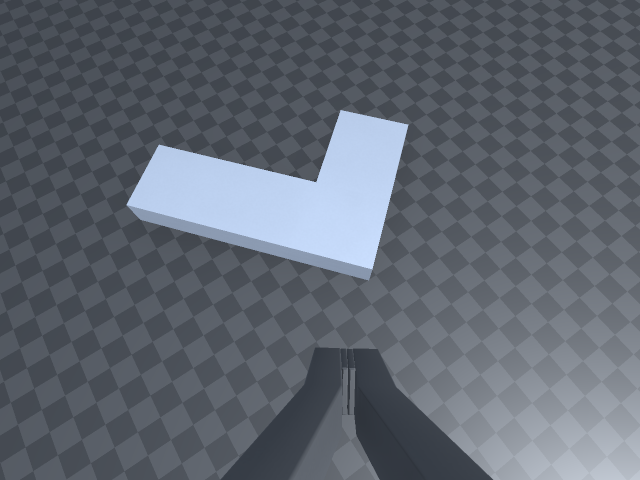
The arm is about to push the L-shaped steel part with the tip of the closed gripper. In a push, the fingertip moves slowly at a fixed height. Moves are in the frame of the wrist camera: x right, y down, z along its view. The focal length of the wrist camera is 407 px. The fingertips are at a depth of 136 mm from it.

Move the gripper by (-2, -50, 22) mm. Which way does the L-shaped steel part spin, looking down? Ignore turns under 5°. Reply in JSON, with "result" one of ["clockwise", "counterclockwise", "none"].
{"result": "counterclockwise"}

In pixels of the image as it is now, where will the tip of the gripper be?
(337, 222)

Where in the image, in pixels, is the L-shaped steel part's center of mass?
(289, 196)

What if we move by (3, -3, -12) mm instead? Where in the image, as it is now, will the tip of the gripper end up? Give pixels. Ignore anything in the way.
(358, 372)
